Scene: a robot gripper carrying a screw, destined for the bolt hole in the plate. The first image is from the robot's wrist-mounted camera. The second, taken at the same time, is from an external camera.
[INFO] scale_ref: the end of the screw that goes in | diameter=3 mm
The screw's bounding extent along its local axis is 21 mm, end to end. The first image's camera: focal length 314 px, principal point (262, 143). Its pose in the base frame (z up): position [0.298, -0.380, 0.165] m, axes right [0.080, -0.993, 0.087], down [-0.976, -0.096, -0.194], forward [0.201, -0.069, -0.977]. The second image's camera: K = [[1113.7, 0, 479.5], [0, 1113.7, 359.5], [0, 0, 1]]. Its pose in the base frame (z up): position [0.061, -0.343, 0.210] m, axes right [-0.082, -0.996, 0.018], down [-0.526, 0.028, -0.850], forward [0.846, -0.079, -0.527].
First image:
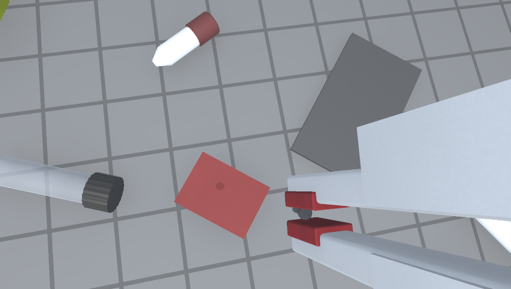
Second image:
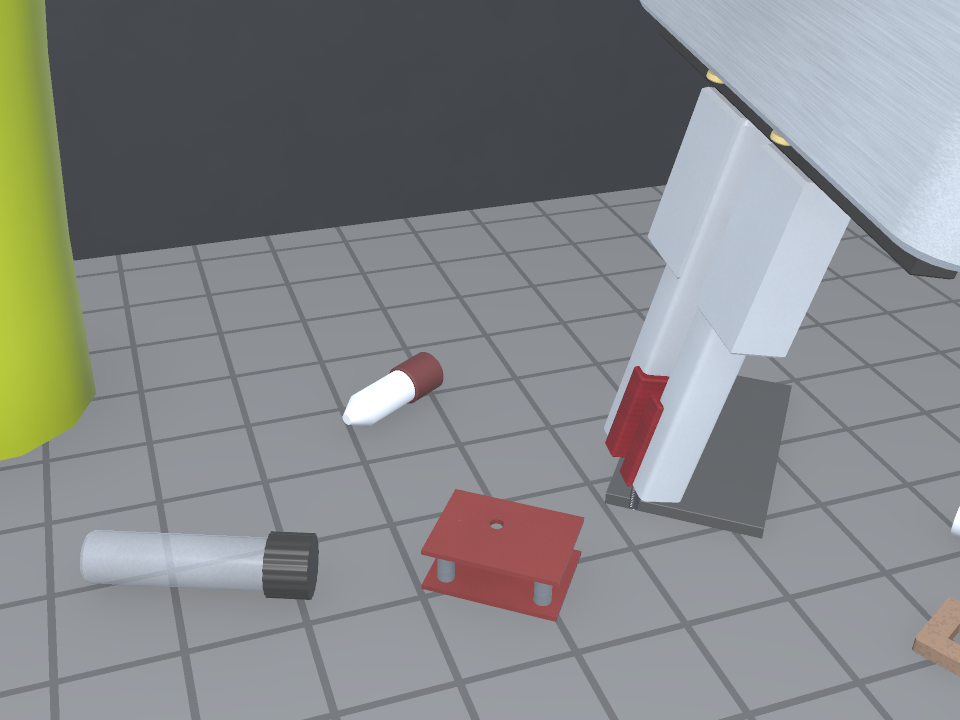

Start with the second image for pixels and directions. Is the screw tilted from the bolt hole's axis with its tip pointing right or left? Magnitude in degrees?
Left, 2.0°
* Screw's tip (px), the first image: (295, 209)
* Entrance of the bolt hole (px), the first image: (220, 185)
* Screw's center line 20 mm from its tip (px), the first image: (305, 212)
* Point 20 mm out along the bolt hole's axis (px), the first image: (218, 183)
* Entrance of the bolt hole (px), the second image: (496, 524)
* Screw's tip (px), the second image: (633, 506)
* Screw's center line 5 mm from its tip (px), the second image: (636, 493)
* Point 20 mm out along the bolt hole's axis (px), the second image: (498, 468)
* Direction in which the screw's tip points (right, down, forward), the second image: [-0.05, 0.81, 0.58]
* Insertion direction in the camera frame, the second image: [-0.02, 0.85, 0.53]
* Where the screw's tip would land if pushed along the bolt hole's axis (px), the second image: (630, 538)
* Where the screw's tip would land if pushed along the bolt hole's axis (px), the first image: (290, 208)
